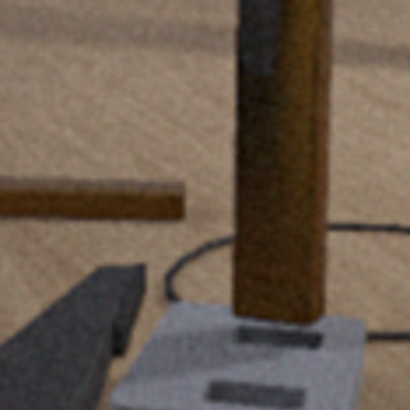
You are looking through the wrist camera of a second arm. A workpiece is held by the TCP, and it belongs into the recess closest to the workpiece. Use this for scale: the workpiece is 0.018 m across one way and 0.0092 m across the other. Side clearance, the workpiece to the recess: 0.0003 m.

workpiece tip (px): x=278, y=319
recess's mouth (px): x=277, y=337
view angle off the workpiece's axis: 75.5 deg
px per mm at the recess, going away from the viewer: 1.9
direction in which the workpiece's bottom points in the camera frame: [-0.03, 0.99, 0.14]
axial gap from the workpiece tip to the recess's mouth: 4 mm
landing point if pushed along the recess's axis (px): x=277, y=337

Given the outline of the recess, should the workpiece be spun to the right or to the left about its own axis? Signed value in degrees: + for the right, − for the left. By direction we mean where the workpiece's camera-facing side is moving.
14.6

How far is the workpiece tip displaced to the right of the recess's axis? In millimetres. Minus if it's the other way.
0

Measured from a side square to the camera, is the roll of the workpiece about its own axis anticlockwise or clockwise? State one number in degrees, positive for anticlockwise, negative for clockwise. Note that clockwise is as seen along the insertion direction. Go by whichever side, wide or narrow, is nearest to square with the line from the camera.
-22.3

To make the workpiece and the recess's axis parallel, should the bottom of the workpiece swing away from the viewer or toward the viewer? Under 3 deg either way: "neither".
away
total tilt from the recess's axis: 7.2 deg
